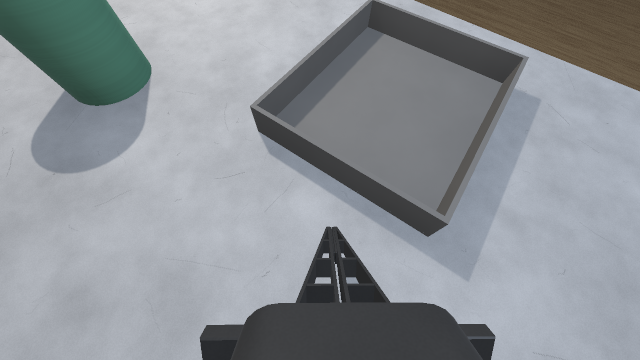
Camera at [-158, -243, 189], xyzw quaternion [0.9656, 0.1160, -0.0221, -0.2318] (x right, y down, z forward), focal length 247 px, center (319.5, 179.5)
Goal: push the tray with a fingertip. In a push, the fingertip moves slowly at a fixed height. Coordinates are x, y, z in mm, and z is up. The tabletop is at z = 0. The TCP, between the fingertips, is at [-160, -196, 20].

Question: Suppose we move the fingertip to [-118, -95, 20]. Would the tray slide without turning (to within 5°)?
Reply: No.

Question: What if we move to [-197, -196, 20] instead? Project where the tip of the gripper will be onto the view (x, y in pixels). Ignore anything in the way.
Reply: [279, 218]

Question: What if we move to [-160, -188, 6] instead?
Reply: [332, 226]
